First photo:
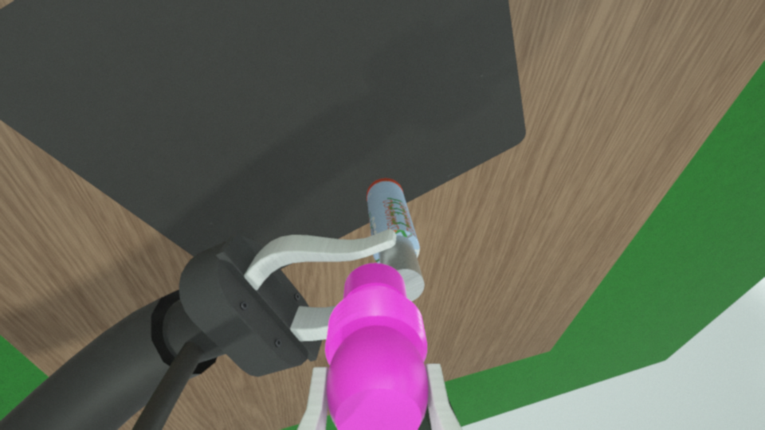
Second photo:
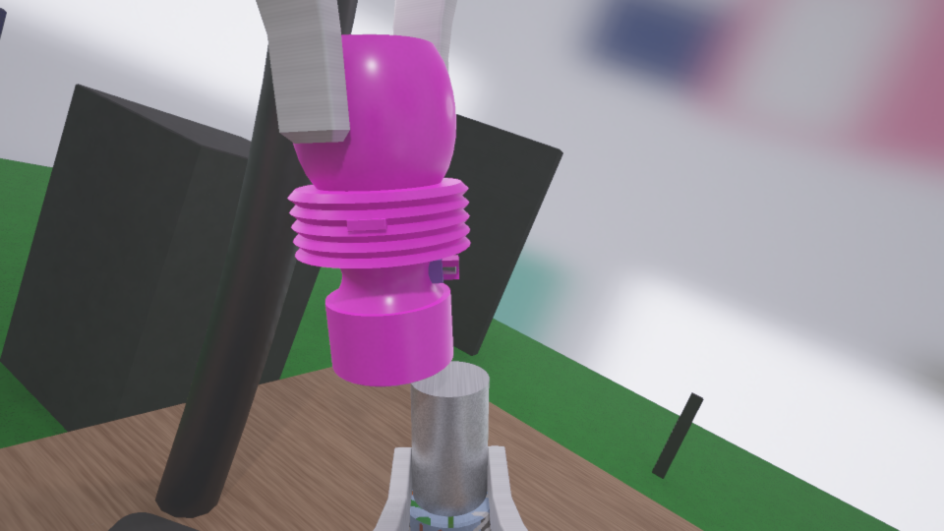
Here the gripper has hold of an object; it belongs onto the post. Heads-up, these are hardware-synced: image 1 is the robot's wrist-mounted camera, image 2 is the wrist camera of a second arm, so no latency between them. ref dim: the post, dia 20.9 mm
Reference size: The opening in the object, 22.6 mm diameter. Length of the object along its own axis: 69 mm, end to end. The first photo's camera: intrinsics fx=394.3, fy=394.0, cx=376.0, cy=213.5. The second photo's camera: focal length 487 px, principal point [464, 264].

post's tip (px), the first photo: [403, 286]
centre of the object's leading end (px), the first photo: [374, 288]
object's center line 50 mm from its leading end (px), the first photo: [376, 371]
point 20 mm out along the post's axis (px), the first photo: [409, 313]
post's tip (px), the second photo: [449, 377]
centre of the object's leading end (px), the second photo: [393, 357]
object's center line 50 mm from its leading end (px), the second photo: [376, 143]
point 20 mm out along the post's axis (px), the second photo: [449, 305]
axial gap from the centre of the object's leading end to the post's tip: 1.02 cm
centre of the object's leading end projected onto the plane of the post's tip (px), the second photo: [395, 396]
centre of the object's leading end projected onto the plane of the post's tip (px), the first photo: [373, 276]

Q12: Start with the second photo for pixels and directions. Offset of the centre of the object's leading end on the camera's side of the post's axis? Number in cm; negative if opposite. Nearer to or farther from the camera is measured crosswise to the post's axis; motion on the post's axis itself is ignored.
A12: +0.91

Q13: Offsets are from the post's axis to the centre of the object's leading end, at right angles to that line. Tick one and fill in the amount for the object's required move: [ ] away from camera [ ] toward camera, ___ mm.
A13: Away from camera, 9.1 mm

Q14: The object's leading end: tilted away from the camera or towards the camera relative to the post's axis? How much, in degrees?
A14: away, 1 degree

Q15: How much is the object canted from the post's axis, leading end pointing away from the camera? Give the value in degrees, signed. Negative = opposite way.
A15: +1

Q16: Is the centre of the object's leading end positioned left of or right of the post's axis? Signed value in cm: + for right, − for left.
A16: -1.40

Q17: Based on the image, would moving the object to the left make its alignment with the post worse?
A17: Yes

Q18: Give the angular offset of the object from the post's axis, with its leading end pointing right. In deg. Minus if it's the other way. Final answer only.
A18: +3

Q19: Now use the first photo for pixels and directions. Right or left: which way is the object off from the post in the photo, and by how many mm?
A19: Left, 14.0 mm

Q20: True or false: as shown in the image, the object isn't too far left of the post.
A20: False
